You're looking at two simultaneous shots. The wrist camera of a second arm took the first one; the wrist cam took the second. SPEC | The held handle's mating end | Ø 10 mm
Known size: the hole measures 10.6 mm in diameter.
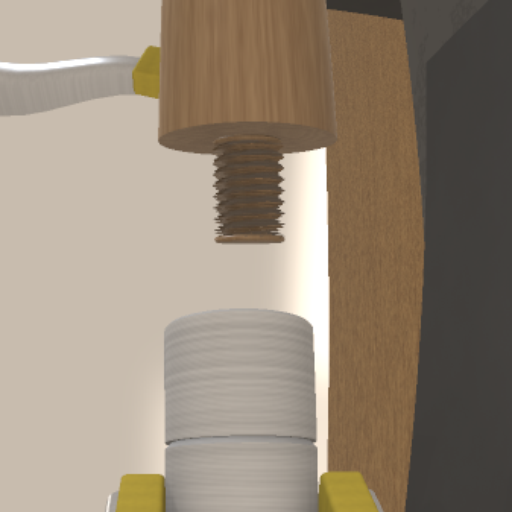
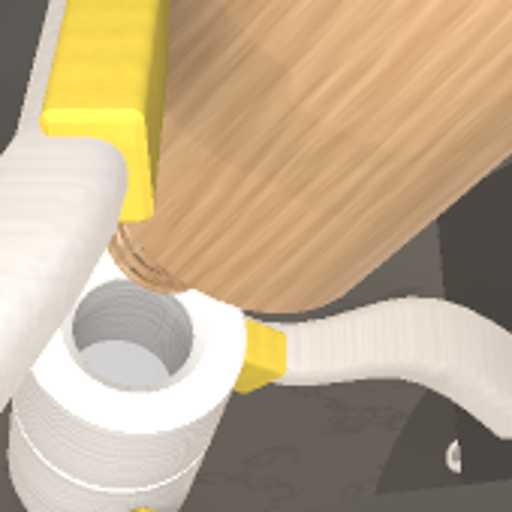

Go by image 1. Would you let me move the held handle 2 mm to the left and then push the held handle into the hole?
Not yet. Tilt the held handle's back end 19 degrees away from the viewer, pivoting on its tip. Then make that move, and guide it straight in.
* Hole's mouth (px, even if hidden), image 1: (238, 328)
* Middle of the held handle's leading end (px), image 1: (249, 242)
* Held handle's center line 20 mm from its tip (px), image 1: (246, 101)
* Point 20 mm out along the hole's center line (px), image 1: (235, 192)
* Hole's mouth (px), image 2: (134, 325)
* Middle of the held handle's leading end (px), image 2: (156, 240)
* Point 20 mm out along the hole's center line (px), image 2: (164, 209)
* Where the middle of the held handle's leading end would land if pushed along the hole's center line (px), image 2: (139, 307)
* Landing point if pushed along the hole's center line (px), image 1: (252, 327)
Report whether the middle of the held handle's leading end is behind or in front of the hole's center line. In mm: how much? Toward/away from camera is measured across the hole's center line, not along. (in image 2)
2 mm behind
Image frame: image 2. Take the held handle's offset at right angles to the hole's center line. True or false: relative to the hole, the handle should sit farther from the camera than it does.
False
